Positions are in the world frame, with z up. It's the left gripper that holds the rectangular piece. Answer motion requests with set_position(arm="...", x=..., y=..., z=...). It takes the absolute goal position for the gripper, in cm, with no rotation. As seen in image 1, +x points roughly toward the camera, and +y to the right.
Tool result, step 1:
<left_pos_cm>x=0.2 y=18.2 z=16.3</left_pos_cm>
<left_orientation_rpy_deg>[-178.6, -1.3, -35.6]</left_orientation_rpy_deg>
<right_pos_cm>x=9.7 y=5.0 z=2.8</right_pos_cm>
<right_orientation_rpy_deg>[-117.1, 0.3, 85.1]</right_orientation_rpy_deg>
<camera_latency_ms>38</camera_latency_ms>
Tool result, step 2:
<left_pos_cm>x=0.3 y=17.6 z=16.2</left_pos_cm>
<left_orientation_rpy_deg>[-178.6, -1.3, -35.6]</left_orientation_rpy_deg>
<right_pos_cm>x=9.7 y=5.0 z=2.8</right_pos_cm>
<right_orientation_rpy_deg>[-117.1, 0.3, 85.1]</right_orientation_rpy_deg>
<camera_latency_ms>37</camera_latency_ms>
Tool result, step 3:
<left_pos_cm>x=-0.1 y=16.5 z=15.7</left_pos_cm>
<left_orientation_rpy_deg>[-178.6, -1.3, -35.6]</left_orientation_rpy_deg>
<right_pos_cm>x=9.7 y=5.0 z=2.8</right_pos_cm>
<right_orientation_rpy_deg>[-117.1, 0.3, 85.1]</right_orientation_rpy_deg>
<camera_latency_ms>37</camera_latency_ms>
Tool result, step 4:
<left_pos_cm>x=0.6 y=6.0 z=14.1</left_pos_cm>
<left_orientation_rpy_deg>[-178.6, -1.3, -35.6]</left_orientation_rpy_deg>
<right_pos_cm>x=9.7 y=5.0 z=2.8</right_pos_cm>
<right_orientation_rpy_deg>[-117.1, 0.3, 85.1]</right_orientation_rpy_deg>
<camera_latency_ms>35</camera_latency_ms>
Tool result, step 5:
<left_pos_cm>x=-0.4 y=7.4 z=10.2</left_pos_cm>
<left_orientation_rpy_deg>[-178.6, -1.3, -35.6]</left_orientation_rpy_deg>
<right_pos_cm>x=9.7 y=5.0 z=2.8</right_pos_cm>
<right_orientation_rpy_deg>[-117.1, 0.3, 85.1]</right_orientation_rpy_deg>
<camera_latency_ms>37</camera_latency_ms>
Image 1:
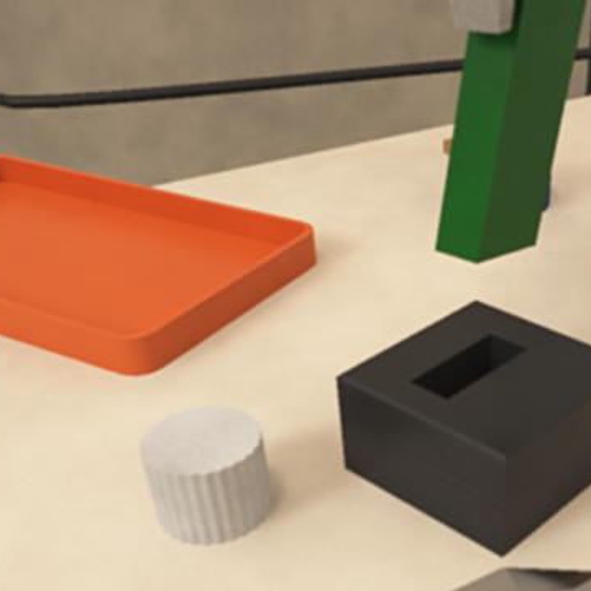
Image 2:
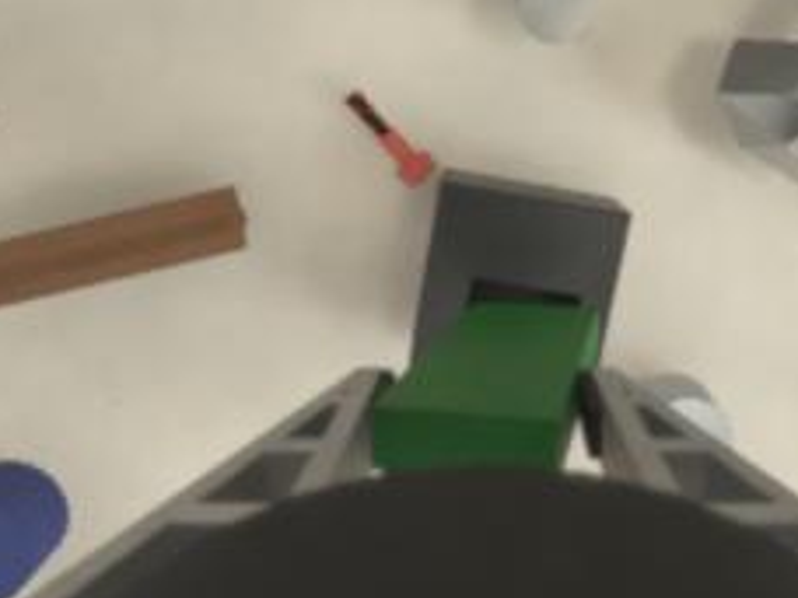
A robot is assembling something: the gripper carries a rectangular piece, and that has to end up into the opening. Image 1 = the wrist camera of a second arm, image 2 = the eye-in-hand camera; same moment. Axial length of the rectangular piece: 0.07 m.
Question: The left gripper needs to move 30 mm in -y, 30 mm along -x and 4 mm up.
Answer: set_position(arm="left", x=-3.4, y=4.4, z=10.6)
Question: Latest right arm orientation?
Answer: [-117.1, 0.3, 85.1]
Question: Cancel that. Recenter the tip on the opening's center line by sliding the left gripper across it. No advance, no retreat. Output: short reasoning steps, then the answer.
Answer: Now at x=-0.4 y=7.4 z=10.2
Move by x=-0.3 y=-0.3 z=0.0
x: -0.4 - 0.3 = -0.7
y: 7.4 - 0.3 = 7.1
z: 10.2 + 0.0 = 10.2
Final answer: set_position(arm="left", x=-0.7, y=7.1, z=10.2)
